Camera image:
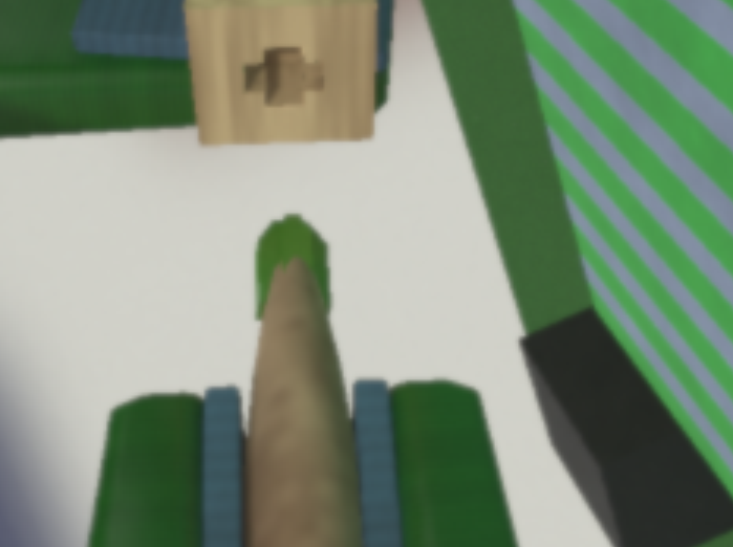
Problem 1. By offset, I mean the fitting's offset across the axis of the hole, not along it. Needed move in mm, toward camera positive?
6.4 mm
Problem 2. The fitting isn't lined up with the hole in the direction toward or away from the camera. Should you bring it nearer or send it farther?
Nearer
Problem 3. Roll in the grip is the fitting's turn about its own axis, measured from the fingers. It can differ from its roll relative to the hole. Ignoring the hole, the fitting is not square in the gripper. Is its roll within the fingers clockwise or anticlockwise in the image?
Clockwise
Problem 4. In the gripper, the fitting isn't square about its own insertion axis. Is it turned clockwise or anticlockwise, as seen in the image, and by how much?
clockwise, 9.7°
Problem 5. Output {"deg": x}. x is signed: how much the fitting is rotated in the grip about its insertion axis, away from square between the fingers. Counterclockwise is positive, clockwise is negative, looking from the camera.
{"deg": -9.7}
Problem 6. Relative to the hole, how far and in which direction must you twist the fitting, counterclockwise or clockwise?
Twist it 9.7° counterclockwise.
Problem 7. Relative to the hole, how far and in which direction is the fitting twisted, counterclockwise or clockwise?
It's twisted 9.7° clockwise.
